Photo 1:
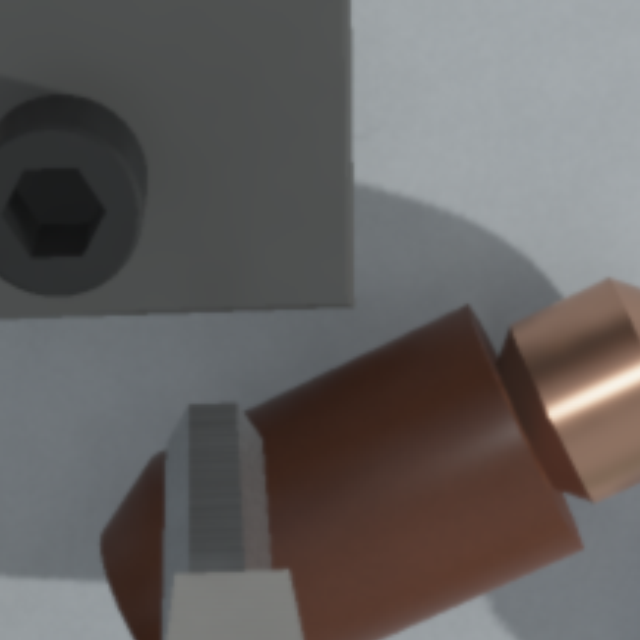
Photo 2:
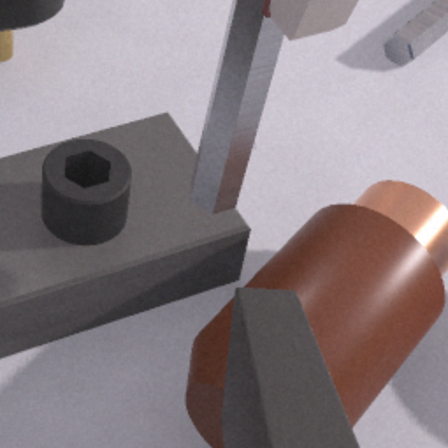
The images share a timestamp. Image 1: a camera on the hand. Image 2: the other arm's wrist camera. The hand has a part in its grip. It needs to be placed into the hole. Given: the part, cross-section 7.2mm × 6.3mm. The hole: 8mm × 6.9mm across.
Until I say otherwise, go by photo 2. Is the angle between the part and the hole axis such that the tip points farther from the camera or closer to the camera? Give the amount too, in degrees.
Farther, 2°
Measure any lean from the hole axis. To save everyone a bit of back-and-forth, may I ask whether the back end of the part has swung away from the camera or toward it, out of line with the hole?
Toward
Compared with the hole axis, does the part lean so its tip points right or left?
Left
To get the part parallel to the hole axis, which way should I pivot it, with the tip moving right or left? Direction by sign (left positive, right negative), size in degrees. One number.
-2
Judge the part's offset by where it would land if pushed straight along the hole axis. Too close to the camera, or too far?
Too close.
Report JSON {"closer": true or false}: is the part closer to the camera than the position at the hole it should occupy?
{"closer": true}
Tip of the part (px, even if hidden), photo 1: [214, 439]
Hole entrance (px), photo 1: [53, 213]
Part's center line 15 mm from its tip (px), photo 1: [216, 531]
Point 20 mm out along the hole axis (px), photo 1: [30, 299]
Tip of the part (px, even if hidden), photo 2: [212, 196]
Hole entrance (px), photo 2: [87, 169]
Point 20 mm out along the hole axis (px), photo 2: [94, 69]
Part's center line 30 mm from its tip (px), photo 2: [253, 33]
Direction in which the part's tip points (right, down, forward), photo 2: [-0.03, 0.73, 0.69]
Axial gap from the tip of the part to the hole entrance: 6 mm
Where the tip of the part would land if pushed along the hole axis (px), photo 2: [206, 226]
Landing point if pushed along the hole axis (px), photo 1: [214, 407]
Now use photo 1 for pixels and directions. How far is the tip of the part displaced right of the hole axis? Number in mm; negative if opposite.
14
